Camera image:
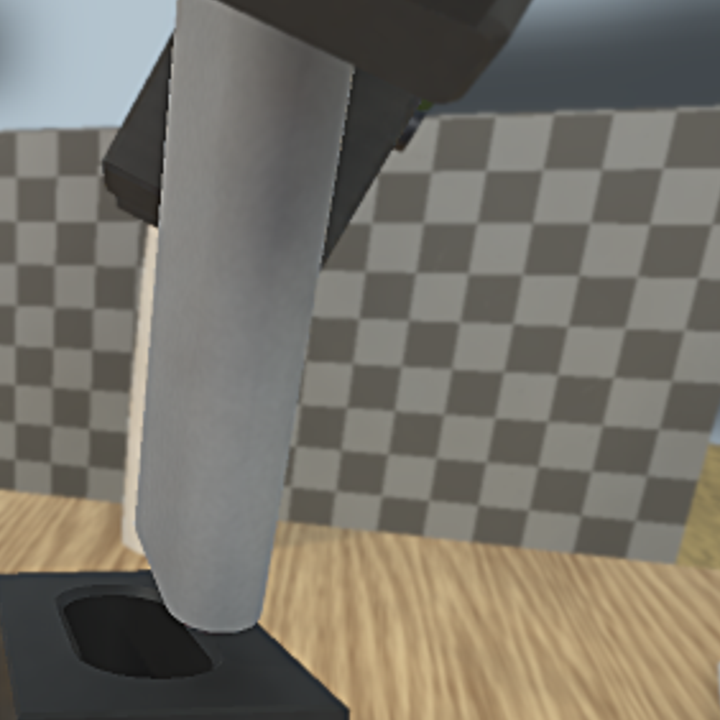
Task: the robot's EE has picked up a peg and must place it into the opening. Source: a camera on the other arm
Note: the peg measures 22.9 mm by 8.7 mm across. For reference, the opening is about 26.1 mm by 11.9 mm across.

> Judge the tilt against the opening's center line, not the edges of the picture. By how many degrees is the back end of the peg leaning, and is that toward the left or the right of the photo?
3.2°, toward the right.

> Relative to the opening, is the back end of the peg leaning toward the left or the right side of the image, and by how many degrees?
Toward the right side, 3.2 degrees

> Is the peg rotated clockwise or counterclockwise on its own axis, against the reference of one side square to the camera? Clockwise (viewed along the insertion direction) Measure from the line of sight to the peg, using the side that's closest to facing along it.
counterclockwise

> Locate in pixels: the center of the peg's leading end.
(191, 574)

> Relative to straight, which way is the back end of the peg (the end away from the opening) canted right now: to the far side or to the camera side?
Camera side

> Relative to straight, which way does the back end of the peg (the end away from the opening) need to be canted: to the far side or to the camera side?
Far side

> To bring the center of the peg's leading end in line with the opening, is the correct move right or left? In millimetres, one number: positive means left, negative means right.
5.7

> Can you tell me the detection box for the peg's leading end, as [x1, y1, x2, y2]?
[146, 524, 244, 634]

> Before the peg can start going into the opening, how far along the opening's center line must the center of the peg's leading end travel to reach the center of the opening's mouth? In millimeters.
5.3 mm

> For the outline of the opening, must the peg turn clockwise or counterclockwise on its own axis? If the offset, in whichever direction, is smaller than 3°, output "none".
none

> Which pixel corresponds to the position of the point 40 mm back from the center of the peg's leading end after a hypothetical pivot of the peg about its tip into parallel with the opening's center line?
(209, 142)

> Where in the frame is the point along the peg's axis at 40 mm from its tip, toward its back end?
(244, 133)

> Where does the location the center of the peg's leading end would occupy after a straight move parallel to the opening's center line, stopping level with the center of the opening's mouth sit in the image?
(189, 625)

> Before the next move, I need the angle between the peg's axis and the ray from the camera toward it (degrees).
58.8°

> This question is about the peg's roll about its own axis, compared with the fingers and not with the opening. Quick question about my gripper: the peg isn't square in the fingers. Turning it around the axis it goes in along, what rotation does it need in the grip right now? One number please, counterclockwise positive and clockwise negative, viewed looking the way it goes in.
-14.3°

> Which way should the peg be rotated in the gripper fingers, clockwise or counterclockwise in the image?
Clockwise

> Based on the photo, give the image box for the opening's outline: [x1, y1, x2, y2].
[64, 586, 213, 673]

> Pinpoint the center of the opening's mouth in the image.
(131, 624)
